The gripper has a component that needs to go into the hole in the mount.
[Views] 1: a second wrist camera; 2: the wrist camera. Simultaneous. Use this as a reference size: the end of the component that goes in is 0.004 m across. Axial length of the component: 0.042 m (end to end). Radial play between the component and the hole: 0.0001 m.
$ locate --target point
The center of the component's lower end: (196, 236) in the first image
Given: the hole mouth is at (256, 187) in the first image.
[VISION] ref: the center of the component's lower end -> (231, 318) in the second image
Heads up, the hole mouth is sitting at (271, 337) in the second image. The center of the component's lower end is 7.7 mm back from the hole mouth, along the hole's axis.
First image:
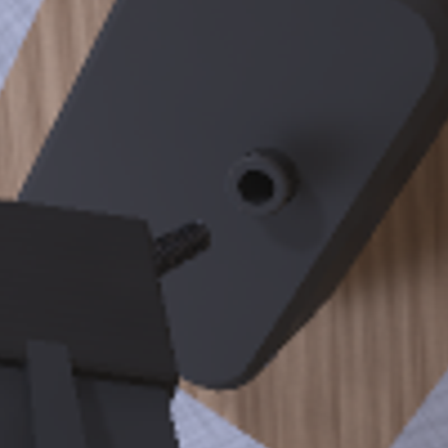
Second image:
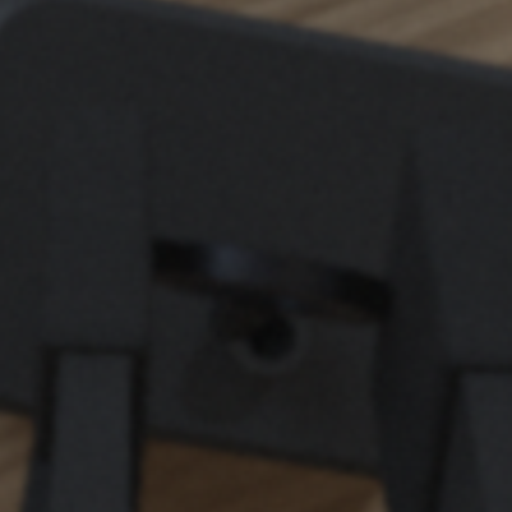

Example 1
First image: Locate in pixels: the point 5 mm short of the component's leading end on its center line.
(170, 250)
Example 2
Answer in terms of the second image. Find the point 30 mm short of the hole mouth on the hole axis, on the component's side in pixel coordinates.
(359, 394)
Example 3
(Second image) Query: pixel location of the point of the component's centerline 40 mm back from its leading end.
(275, 273)
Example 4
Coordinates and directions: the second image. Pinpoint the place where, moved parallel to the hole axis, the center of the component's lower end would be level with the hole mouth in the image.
(213, 306)
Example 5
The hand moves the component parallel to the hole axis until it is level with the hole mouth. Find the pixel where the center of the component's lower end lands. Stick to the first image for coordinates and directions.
(221, 217)
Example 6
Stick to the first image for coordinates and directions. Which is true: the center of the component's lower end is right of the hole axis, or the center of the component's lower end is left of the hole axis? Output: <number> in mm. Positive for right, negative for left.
-3.7
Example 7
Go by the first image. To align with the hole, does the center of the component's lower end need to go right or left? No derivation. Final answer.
Right
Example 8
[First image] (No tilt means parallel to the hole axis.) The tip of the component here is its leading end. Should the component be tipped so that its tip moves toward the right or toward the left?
Its tip should move toward the left.
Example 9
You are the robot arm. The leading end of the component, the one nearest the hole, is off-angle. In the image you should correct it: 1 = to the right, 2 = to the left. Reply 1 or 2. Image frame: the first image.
2
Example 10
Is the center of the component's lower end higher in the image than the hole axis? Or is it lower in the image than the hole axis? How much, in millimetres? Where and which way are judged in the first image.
Lower, 4.4 mm
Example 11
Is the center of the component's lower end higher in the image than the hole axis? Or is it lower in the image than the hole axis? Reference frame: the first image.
Lower
